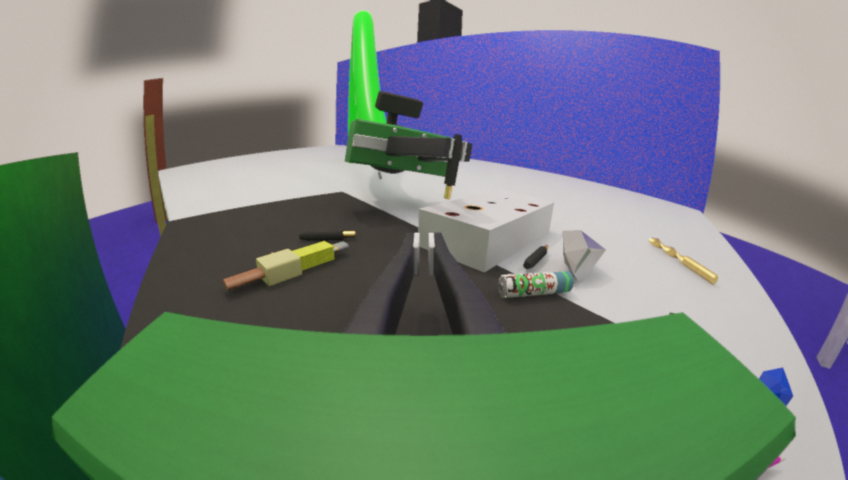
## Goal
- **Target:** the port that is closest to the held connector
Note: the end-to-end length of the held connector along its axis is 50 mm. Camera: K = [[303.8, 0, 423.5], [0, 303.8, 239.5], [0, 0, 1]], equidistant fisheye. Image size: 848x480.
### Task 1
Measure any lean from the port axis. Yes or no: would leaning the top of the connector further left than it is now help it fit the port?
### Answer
yes

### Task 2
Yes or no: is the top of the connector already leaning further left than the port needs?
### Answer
no

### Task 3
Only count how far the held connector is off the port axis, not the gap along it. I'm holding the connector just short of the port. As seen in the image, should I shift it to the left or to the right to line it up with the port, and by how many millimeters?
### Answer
To the right, 5 mm

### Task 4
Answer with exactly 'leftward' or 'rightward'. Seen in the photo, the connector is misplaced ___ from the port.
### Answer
leftward

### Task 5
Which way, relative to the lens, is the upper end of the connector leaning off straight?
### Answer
Away from the lens

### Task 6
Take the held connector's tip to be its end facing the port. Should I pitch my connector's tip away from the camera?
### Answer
Yes.

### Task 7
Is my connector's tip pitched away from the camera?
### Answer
No.
